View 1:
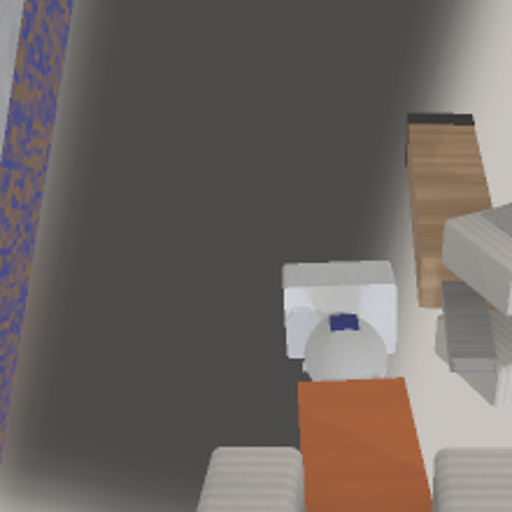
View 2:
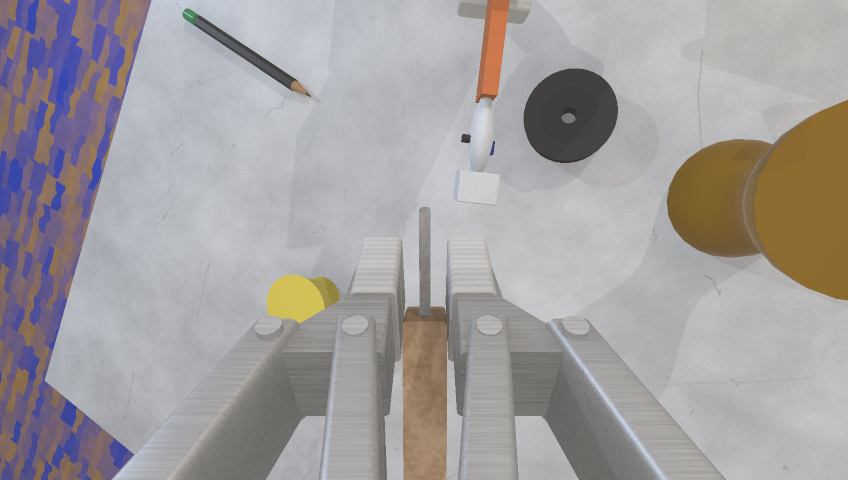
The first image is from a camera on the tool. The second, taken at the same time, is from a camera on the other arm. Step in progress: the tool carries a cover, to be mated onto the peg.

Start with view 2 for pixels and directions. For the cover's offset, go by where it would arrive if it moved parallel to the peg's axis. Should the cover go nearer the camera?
Yes
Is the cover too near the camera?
No
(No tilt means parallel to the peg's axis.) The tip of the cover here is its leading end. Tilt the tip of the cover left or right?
Right
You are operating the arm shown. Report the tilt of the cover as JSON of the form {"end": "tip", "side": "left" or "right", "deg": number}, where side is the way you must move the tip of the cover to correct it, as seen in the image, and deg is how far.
{"end": "tip", "side": "right", "deg": 6.1}
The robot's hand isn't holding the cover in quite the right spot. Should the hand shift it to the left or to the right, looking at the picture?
It should shift it to the left.
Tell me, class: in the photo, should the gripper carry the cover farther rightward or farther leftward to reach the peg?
It should carry it farther leftward.
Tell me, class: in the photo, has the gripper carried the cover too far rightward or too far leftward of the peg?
It has carried it too far rightward.
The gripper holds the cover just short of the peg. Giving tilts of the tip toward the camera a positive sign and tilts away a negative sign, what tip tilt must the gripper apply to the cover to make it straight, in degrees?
+4.1°
